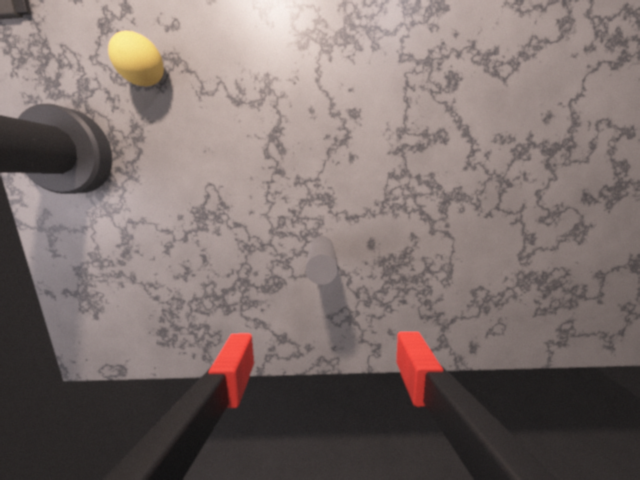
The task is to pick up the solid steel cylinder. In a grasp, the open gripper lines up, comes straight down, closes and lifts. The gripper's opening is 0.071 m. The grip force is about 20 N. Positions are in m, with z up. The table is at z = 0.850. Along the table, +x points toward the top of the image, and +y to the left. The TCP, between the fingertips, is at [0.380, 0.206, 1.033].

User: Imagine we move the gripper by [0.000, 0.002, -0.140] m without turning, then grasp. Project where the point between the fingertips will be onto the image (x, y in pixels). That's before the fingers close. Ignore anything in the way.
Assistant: [321, 262]

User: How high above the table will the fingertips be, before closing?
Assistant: 0.043 m

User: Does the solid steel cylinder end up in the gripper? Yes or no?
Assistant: Yes

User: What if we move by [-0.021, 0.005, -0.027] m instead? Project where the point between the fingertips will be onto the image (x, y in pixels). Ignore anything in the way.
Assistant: [316, 350]

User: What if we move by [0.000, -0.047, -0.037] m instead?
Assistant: [398, 312]

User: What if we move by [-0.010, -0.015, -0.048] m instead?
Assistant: [346, 318]

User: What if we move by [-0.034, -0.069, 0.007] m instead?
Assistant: [463, 418]
